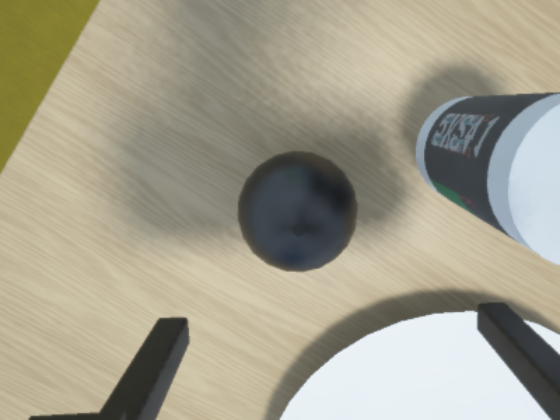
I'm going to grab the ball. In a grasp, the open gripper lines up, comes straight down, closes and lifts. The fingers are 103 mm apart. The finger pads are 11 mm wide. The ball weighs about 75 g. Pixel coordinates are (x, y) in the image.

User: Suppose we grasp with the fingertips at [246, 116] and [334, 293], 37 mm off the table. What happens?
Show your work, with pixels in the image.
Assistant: Way in: clear.
The fingers overlap it by 25 mm from their tips.
Width at the pads: 59 mm
Once gripped, the pads press on it about 10° from head-on.
Weight: about 75 g
Center of mass: [298, 210], 2 mm horizontally from the middle of where it's gripped
The pads can hold that.
Answer: It's held firmly, and lifts cleanly.
